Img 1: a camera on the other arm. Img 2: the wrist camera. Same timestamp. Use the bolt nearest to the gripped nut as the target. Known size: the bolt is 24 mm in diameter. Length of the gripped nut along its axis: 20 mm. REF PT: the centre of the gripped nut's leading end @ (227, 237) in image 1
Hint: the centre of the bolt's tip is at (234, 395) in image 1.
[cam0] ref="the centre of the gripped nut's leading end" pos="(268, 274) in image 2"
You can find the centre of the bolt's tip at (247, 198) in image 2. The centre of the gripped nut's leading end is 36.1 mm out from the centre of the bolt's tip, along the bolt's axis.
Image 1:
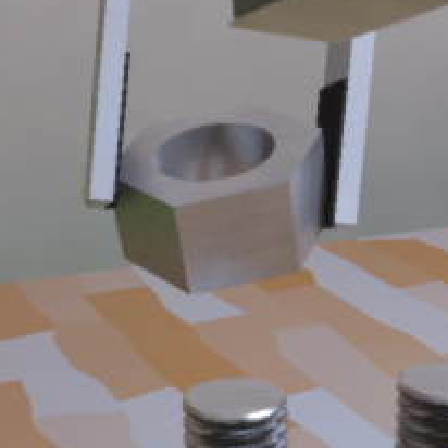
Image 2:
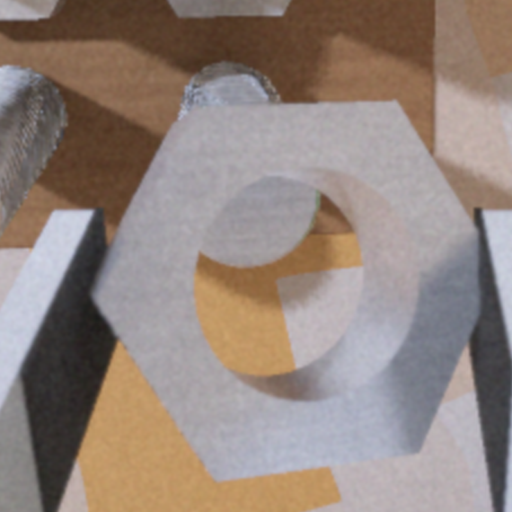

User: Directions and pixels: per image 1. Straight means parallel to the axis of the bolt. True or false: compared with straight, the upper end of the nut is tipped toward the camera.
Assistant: True

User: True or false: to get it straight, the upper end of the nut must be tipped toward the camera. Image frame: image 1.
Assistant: False

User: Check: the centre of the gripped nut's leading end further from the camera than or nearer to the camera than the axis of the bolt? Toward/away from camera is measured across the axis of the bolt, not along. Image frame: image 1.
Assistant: Further

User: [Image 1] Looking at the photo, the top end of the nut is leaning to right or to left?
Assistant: left

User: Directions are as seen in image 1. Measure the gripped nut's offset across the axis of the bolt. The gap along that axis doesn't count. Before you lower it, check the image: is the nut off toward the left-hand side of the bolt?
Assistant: Yes

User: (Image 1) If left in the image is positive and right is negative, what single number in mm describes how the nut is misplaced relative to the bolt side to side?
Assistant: +1 mm
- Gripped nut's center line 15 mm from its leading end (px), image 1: (217, 174)
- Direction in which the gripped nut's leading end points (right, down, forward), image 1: [0.14, 0.80, 0.58]
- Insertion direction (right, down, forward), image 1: [0.03, 0.94, 0.34]
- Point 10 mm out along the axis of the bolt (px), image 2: (251, 214)
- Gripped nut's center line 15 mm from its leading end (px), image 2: (297, 280)
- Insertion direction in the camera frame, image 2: [-0.16, -0.17, 0.97]
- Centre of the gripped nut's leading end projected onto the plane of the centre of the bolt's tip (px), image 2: (252, 203)
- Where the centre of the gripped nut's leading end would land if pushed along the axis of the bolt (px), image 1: (230, 394)
